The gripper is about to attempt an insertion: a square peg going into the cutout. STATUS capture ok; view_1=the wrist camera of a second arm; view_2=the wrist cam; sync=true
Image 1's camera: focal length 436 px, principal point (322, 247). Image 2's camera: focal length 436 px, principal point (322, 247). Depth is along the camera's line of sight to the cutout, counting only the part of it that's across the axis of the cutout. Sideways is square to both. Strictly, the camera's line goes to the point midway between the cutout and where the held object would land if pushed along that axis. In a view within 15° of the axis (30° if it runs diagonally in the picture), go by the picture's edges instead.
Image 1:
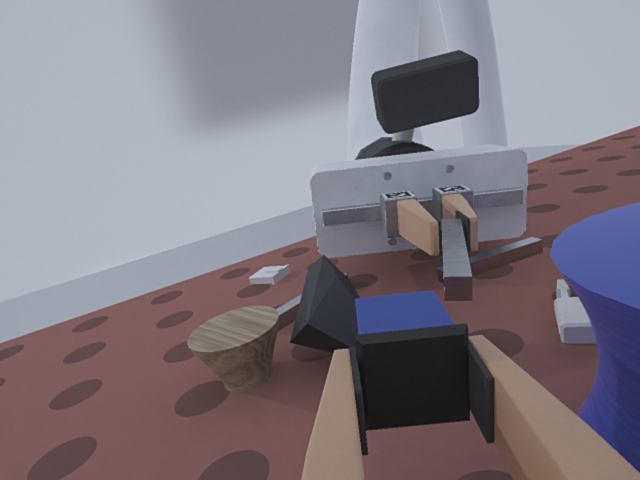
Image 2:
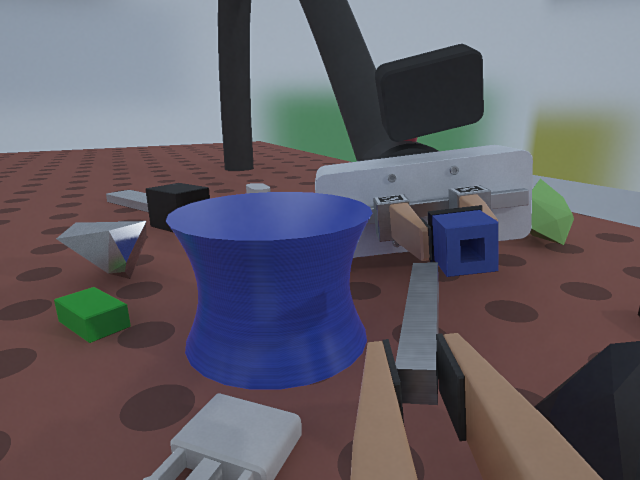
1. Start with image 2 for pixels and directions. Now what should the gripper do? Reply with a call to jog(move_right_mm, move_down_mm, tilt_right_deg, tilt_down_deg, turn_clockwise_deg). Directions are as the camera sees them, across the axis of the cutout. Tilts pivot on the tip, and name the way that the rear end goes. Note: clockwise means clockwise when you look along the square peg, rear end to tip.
jog(21.8, -2.1, 14, 0, 0)

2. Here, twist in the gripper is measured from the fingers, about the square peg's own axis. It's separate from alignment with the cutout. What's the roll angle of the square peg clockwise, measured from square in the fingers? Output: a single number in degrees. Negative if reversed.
0
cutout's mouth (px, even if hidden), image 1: (396, 329)
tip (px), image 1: (458, 288)
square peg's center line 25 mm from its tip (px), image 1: (454, 259)
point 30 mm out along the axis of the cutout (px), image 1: (381, 285)
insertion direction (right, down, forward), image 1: [0.00, 0.29, -0.96]
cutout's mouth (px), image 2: (472, 250)
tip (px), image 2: (425, 274)
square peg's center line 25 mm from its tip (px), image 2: (423, 305)
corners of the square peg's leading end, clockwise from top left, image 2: (413, 263), (437, 262), (438, 285), (414, 285)
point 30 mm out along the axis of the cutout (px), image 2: (503, 279)
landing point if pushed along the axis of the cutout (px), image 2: (414, 255)
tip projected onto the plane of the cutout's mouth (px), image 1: (481, 318)

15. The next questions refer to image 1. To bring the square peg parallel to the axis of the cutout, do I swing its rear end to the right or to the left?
left

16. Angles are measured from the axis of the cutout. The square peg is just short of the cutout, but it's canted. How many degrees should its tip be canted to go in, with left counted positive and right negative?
-13°
